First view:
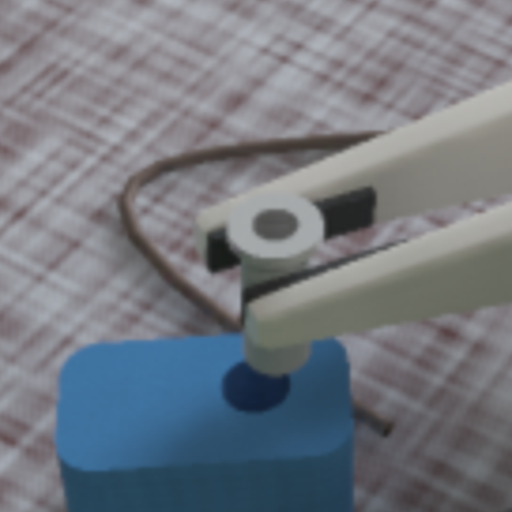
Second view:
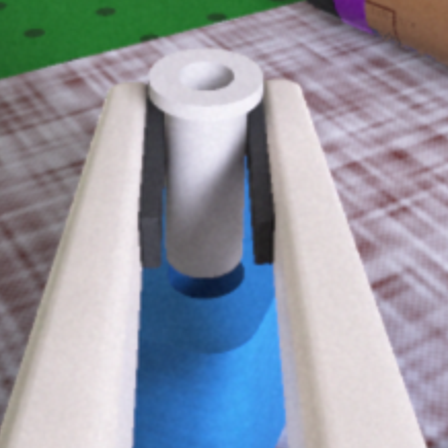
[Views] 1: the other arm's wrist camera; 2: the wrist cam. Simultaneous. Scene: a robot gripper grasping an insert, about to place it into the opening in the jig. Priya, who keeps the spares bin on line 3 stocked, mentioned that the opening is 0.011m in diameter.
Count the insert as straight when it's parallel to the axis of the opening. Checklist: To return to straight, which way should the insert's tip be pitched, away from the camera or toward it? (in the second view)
The tip should be pitched 2° toward the camera.

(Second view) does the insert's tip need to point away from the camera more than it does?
no

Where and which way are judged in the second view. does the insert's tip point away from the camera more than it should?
yes

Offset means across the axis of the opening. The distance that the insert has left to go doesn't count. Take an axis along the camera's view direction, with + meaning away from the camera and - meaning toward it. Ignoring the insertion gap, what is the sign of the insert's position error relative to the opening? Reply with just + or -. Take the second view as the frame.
-

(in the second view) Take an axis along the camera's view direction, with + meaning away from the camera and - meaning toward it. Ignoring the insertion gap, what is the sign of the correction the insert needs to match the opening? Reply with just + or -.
+
